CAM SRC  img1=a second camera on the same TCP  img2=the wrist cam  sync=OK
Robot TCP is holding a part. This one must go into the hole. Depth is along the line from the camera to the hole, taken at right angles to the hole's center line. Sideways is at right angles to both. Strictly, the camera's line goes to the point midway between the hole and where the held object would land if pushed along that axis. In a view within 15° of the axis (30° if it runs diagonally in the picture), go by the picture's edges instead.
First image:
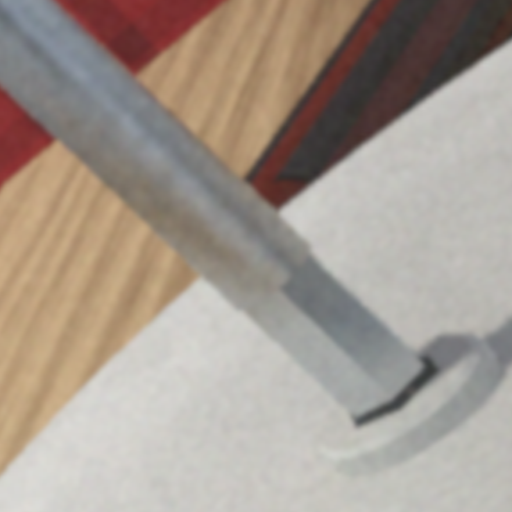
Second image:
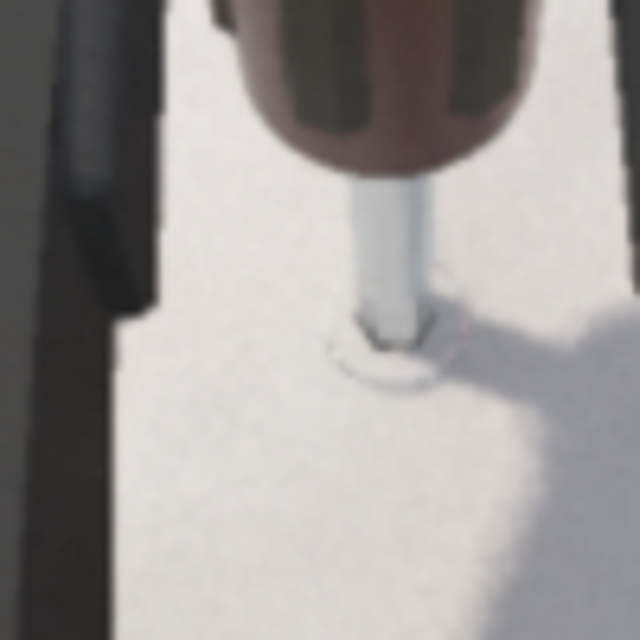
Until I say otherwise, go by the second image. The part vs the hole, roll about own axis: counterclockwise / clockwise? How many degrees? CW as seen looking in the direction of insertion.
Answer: 0 deg
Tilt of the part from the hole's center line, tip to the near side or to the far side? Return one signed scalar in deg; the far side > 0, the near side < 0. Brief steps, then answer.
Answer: If it were straight, the part would be seen about 16° from end-on
It's seen about 19° from end-on
Its upper end leans 19 - 16 = 3° to the far side, so its tip points to the near side
So: -3
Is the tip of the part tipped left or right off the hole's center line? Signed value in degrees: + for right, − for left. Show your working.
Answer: Tip at [395, 314]
50 mm back along its center line: [386, 15]
If it were straight, that would be at [397, 55]
The difference has a component of 11.3 px left
At about 18.74 px/mm, that's 11.3 / 18.74 = 0.6 mm
Its upper end leans asin(0.6 / 50) = 1° that way, so its tip points right
So: 1
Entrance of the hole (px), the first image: [392, 391]
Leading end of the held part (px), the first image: [389, 388]
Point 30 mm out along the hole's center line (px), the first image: [56, 48]
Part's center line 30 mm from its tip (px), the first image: [40, 56]
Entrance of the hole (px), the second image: [395, 315]
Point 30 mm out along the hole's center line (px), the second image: [396, 183]
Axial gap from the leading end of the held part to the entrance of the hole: 0.3 mm
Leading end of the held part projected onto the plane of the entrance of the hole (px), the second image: [395, 315]
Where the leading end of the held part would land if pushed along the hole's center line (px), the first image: [392, 391]
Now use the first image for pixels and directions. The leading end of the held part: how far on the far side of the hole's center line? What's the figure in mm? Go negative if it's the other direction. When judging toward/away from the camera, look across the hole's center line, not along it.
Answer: 0.0
